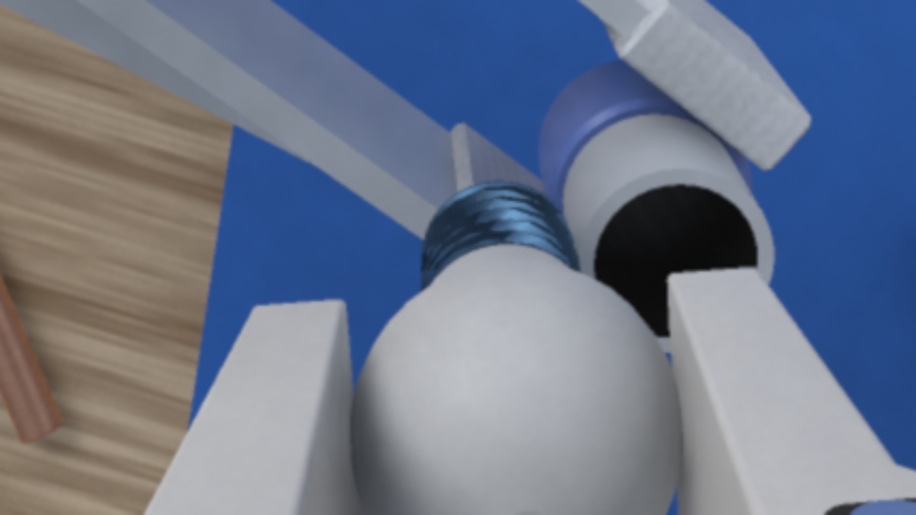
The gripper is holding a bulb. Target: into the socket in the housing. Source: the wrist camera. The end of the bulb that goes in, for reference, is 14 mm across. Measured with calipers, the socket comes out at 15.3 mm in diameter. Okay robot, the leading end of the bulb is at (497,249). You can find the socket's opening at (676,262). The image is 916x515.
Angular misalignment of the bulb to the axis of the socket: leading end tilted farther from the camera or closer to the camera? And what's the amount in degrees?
closer, 1°
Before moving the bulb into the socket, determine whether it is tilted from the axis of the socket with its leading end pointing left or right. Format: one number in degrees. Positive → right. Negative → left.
0
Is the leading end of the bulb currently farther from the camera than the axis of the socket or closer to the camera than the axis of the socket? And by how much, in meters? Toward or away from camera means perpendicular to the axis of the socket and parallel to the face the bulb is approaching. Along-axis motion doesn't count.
closer, 0.0060 m
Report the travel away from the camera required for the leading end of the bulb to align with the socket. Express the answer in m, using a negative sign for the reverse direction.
0.0060
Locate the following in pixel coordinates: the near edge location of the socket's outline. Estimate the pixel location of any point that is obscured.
(658,186)
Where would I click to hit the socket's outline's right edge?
(756,241)
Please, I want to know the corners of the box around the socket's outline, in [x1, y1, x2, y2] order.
[594, 184, 757, 337]
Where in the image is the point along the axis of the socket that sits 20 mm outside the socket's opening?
(719,372)
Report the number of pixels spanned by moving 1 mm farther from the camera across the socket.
10.0
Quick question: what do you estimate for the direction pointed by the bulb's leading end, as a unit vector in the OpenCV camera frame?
[-0.08, -0.24, 0.97]
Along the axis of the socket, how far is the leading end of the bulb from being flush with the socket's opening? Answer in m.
0.0010 m
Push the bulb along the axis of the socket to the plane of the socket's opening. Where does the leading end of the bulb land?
(497,244)
